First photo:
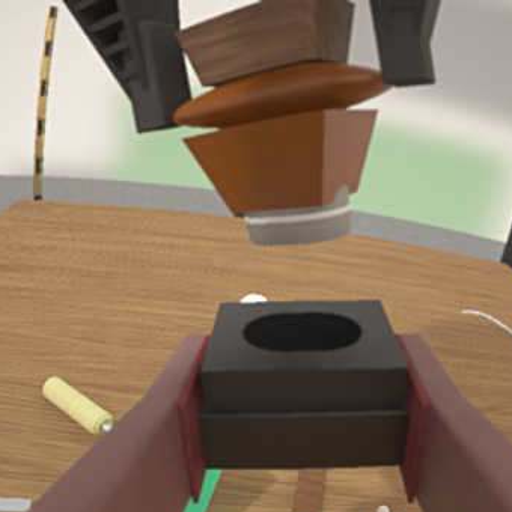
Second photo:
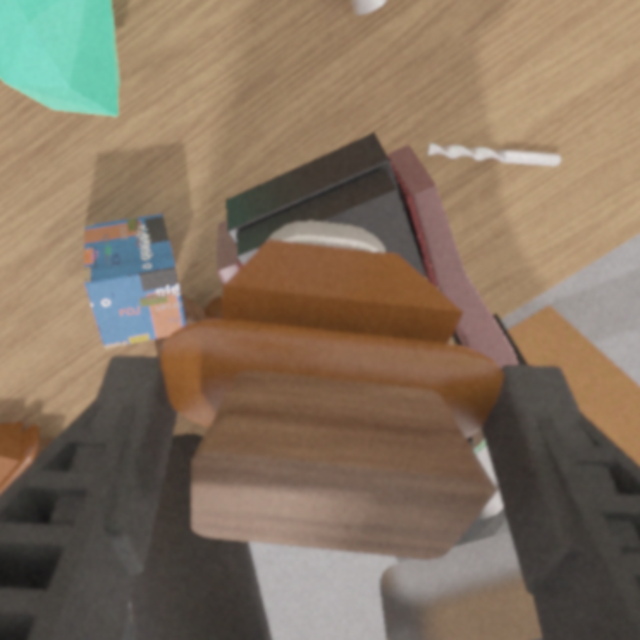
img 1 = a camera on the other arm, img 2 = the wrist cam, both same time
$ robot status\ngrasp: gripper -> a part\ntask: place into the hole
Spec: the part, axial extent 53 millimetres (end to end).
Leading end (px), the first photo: (301, 236)
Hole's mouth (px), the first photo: (302, 330)
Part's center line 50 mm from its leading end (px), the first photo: (266, 27)
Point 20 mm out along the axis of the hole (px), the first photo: (302, 240)
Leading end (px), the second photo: (323, 258)
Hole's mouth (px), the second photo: (337, 270)
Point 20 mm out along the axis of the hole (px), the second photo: (355, 329)
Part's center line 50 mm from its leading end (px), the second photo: (330, 491)
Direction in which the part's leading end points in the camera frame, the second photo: [0.06, -0.67, 0.74]
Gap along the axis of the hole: 15.5 mm
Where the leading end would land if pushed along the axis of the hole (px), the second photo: (311, 215)
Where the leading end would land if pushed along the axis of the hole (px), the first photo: (301, 296)

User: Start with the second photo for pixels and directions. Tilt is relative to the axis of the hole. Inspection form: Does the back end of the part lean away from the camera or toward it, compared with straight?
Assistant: The back end leans 4° toward the camera.

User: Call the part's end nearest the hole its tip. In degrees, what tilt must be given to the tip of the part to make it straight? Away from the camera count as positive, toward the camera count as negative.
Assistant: -4°

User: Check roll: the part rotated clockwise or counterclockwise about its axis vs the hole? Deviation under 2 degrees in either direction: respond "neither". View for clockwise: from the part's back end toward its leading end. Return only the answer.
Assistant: Clockwise

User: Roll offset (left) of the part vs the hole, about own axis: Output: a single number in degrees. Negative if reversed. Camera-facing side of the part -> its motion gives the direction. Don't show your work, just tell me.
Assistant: -30

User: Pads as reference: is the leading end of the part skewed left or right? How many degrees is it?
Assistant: 0 degrees

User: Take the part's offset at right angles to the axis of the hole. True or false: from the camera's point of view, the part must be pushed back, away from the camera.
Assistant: True

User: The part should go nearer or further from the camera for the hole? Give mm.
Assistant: Further, 18.6 mm.

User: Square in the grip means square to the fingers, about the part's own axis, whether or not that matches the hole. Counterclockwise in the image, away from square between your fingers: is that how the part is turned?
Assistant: No

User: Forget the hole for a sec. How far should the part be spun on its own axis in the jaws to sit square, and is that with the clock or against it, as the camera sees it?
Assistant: 8 degrees against the clock

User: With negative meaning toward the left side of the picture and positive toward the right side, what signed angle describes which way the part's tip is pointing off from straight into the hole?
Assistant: +9°
